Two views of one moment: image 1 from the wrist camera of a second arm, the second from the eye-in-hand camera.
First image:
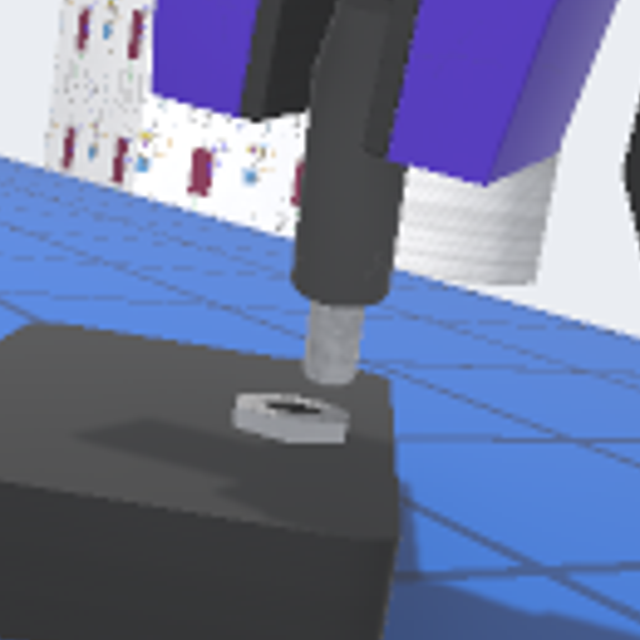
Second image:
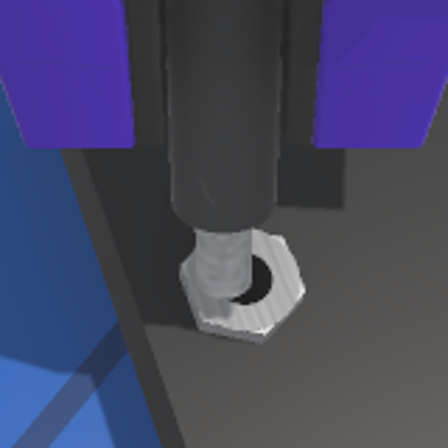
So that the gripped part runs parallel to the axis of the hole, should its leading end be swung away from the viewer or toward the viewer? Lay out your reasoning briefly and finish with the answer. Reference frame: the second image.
If it were straight, the gripped part would be seen about 27° from end-on
It's seen about 47° from end-on
Its top leans 47 - 27 = 20° away from the viewer, so its leading end points toward the viewer
So: Away

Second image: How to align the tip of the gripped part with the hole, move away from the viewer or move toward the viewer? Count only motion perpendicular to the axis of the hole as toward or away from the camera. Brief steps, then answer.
The second image: leading end at (223, 285), hole at (243, 278)
The first image: leading end at (328, 377), hole at (292, 407)
Let g be the gap along the axis, d the offset away from the second image's camera, and s the offset to the right in the second image
s ≈ -1.7 mm
In the second image it looks -1.2 mm out along the axis: 0.46 g + 0.89 d + 0.01 s = -1.2
In the first image it looks 3.7 mm out along the axis: 0.98 g - 0.16 d + 0.11 s = 3.7
Solving: g = 3.5 mm, d = -3.1 mm
So: Away

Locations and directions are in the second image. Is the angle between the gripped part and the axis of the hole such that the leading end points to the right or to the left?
Right
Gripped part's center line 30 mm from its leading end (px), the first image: (362, 102)
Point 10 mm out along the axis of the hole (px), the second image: (255, 231)
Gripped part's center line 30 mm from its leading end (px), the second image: (223, 26)
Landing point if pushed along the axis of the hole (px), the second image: (220, 300)
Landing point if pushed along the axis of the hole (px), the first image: (323, 409)
